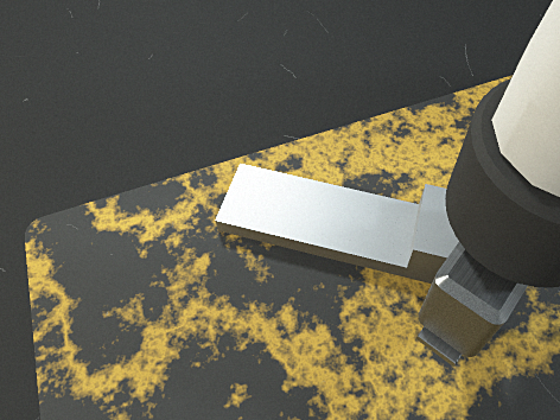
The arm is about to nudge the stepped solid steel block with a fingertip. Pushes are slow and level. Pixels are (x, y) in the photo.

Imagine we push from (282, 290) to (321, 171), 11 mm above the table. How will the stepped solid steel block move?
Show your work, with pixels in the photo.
In the photo, it goes mostly up.
The center of mass is at (367, 225).
The push's line passes left of the center of mass.
Pushing up, left of the center of mass, turns it clockwise.
Answer: It slides, and turns clockwise by about 50° (seen from above).
